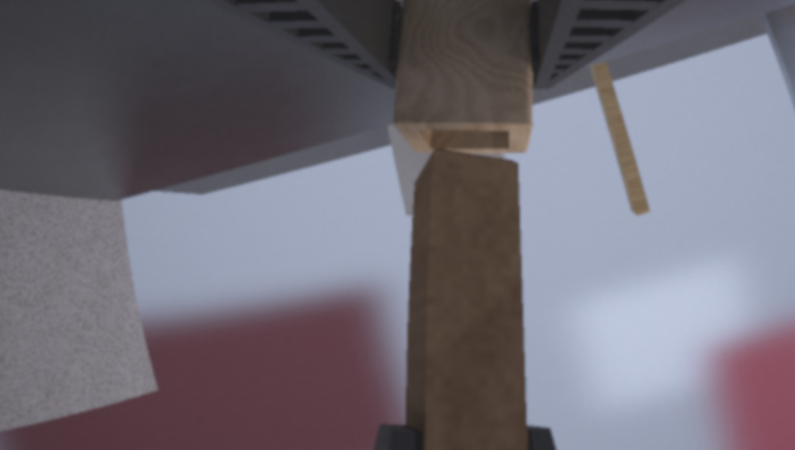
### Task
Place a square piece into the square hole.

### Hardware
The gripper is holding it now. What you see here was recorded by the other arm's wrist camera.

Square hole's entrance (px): (466, 140)
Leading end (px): (464, 169)
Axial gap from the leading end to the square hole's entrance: 9 mm
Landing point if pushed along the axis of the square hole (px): (464, 132)
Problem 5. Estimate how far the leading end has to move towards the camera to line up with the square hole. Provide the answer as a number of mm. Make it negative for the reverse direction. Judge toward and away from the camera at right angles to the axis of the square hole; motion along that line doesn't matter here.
-9
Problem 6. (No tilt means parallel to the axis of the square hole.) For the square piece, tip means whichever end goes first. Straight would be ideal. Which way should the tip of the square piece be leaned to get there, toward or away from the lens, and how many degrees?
Toward the lens, 15°
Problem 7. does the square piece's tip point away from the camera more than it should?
yes
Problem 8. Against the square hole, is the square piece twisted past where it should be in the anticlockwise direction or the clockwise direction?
clockwise
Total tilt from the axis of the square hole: 15°
